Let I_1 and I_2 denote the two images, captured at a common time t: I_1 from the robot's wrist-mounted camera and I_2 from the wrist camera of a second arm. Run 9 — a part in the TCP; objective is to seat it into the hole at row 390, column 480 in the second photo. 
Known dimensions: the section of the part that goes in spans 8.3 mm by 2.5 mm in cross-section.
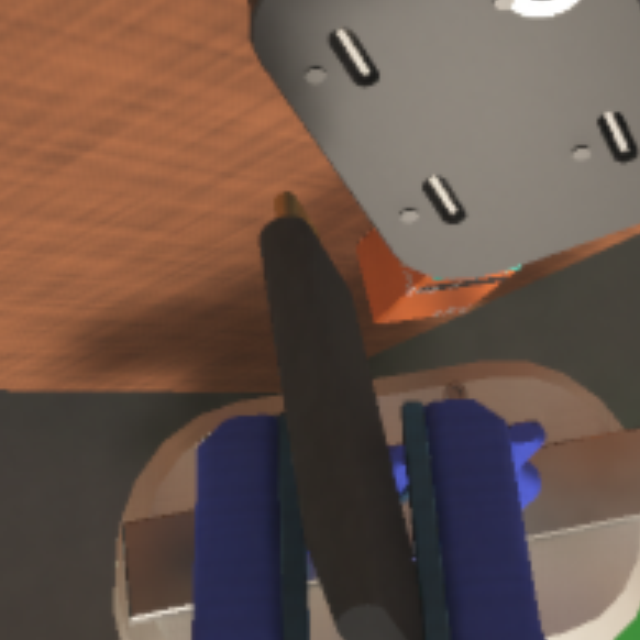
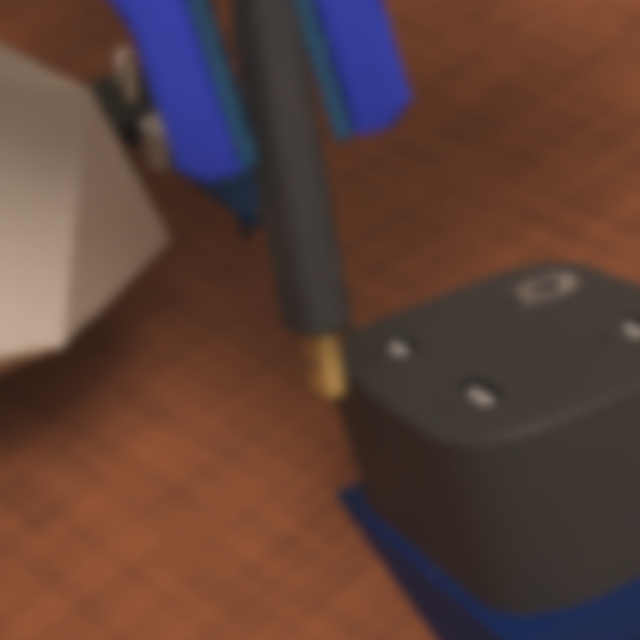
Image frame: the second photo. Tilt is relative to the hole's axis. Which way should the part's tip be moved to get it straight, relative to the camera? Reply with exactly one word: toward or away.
away

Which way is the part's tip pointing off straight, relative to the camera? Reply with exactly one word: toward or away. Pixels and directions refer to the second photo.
toward

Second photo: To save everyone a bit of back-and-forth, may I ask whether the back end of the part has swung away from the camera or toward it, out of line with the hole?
Away

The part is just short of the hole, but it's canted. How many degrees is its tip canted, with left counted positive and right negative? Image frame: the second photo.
+6°

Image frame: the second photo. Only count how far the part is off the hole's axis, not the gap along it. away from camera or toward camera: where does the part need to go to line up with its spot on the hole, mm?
toward camera, 4.9 mm

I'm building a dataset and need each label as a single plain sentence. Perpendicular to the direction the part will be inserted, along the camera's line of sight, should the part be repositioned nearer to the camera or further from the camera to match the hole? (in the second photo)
It should be repositioned nearer to the camera.

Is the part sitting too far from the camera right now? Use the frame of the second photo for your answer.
Yes

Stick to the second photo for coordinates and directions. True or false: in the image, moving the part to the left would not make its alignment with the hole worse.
False
